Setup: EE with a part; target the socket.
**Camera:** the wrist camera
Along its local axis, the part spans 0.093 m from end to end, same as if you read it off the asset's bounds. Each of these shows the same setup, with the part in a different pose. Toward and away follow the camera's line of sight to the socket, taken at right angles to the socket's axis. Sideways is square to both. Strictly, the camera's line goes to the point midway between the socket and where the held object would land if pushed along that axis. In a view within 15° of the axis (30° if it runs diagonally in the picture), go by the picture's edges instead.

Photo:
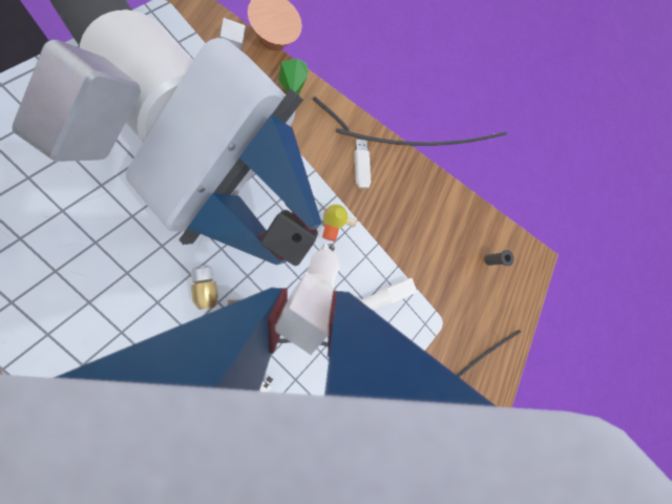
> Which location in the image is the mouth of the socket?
(296, 238)

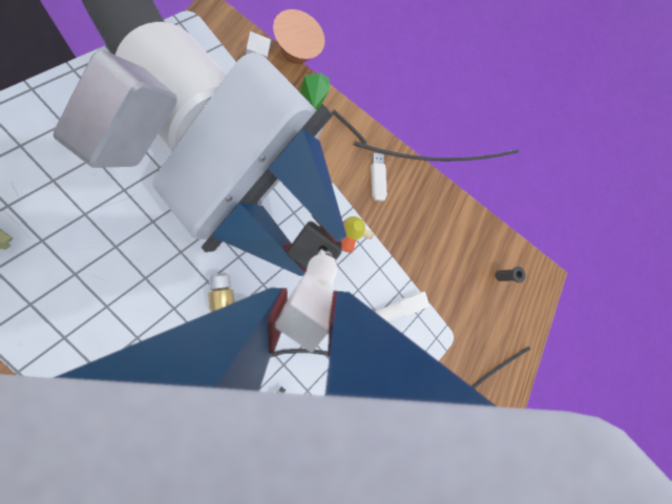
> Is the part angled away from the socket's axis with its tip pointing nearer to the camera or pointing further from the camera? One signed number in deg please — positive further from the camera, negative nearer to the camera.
+2.2
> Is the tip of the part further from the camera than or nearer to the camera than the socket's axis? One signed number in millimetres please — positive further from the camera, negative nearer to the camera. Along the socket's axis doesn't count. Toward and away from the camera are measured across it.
+1.9
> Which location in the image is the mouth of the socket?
(322, 250)

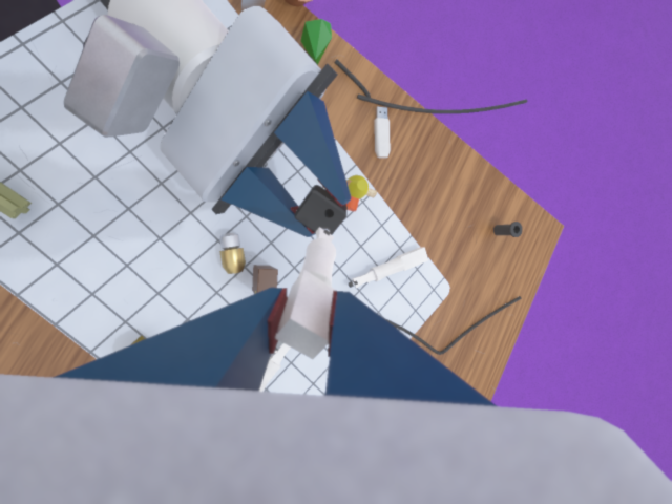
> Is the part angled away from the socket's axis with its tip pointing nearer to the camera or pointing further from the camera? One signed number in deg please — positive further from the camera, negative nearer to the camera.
0.0
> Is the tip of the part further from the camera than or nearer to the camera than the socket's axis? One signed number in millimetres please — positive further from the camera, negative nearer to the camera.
+4.3
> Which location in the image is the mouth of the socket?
(329, 213)

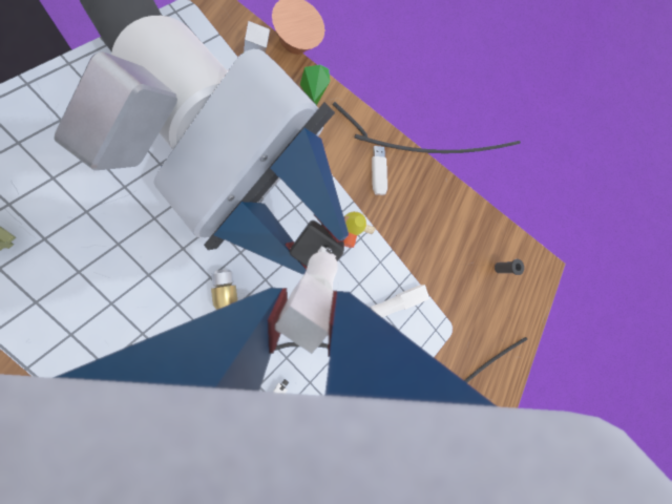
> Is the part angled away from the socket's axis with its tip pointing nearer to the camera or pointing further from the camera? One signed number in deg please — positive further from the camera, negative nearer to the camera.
+2.9
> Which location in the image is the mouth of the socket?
(325, 249)

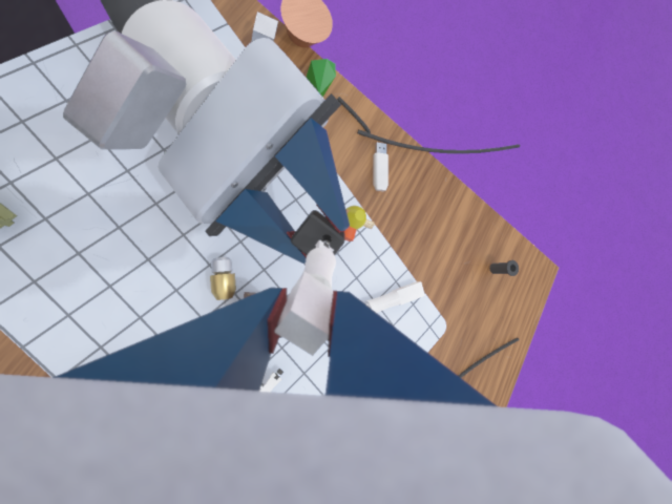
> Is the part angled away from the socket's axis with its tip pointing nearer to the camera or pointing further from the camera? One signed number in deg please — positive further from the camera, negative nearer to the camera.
0.0
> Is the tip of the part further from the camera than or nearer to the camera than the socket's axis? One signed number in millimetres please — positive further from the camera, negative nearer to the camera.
+1.3
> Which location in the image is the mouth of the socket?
(326, 239)
